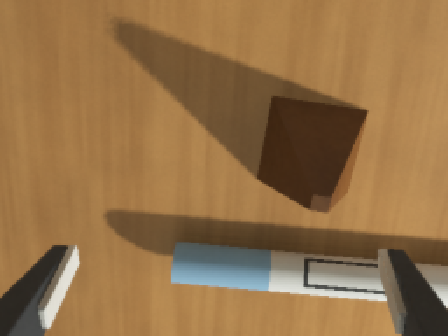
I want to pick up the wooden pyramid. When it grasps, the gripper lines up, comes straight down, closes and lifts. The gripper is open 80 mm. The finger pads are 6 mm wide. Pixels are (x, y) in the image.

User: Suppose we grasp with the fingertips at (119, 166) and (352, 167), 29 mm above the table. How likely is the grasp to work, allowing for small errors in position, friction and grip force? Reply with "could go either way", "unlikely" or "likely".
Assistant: could go either way
